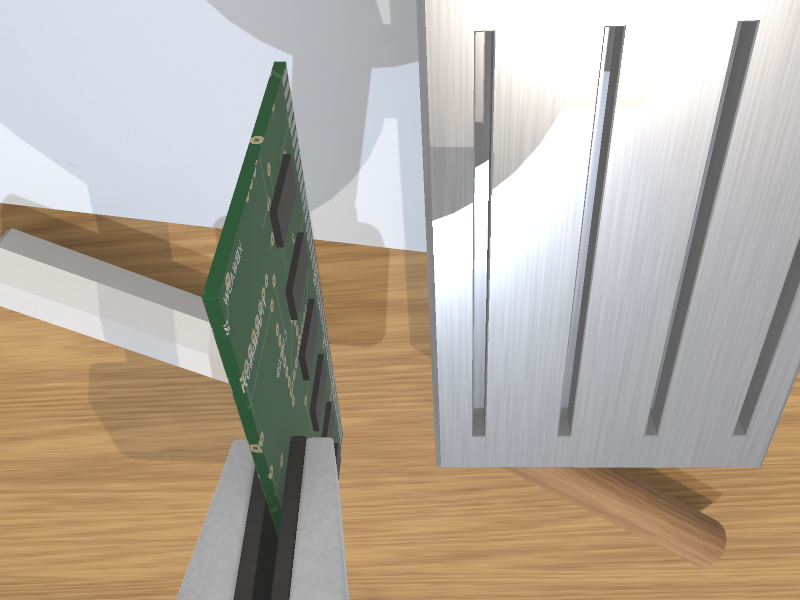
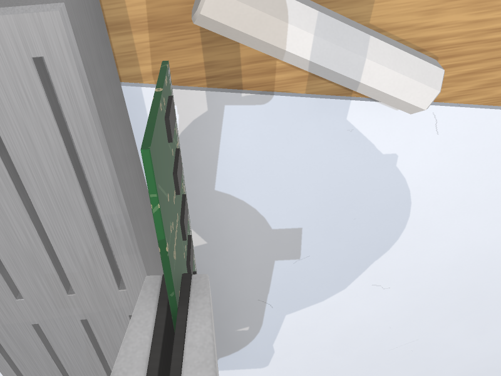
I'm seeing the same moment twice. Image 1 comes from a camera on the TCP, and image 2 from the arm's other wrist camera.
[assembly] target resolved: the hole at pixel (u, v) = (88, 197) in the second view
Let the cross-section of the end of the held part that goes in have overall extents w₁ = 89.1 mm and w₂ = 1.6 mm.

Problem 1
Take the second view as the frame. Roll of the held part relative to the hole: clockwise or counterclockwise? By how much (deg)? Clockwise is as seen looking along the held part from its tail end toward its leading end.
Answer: clockwise, 1.6°
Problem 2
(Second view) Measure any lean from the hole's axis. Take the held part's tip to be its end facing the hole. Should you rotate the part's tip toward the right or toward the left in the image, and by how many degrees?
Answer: Toward the left, 1.7°
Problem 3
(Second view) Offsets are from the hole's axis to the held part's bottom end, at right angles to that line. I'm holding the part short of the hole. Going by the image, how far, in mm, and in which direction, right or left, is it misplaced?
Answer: 28.4 mm, right
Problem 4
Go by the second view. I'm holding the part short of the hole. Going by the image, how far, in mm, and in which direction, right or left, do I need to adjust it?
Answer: 28.4 mm, left
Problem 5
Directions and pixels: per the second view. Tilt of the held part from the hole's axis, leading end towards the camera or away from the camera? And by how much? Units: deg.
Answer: away, 6.1°
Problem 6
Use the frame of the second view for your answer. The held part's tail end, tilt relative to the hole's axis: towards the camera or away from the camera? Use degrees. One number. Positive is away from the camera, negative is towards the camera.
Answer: -6.1
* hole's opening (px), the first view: (481, 276)
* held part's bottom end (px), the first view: (316, 290)
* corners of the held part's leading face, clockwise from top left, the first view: (276, 75), (288, 75), (342, 426), (334, 426)
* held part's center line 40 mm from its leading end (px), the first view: (283, 492)
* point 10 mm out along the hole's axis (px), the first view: (483, 312)
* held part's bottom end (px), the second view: (185, 207)
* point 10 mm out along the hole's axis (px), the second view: (82, 220)
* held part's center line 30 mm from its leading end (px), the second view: (180, 279)
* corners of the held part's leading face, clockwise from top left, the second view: (163, 69), (169, 68), (201, 306), (196, 306)
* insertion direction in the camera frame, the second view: [-0.07, -0.64, 0.76]
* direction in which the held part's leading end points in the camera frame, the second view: [-0.07, -0.56, 0.83]
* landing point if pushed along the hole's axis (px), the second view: (186, 194)
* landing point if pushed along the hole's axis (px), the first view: (321, 269)
